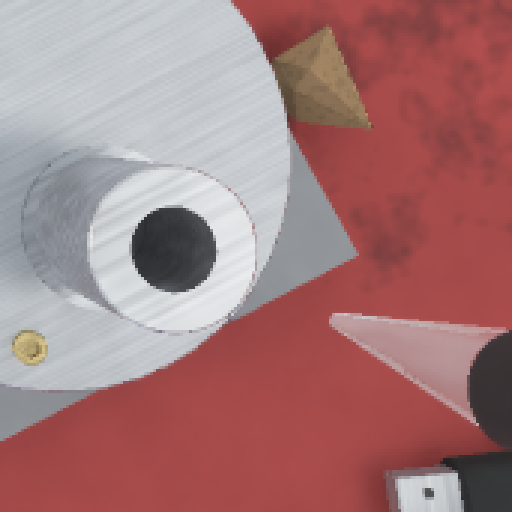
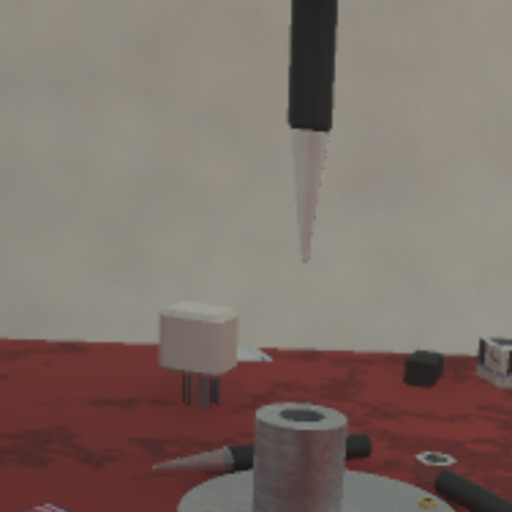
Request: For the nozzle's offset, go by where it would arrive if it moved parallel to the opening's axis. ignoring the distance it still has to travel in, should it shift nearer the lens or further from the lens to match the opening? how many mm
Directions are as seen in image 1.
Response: nearer the lens, 3.7 mm
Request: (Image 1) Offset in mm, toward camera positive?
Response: -3.7 mm
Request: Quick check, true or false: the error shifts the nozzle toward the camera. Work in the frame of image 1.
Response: False
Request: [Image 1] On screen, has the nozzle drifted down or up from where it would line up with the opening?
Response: Down
